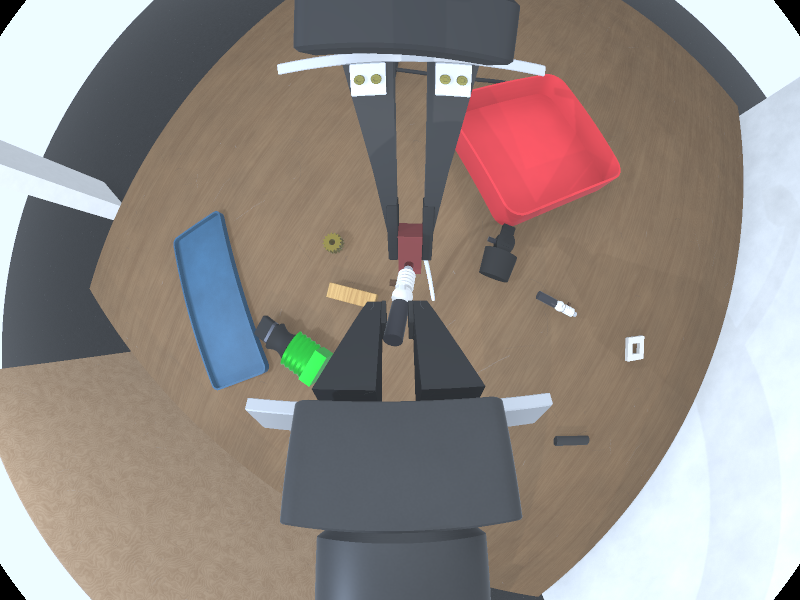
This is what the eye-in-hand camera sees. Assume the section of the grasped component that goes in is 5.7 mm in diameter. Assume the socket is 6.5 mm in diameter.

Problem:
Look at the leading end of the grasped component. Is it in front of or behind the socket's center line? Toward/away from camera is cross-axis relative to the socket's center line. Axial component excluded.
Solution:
In front
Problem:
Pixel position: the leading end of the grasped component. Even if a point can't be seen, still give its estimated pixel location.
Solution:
x=408, y=269
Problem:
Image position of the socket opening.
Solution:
x=409, y=265
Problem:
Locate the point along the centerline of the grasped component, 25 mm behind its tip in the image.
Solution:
x=402, y=298
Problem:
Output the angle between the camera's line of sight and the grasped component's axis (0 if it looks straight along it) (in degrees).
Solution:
40.8
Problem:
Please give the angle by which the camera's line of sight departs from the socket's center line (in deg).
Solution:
39.5
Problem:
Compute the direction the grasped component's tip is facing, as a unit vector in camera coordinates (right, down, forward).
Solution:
[0.16, -0.71, 0.68]
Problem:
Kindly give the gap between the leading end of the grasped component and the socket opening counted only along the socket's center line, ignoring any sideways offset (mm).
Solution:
11
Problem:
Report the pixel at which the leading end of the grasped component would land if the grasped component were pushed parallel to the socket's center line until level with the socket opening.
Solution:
x=408, y=258
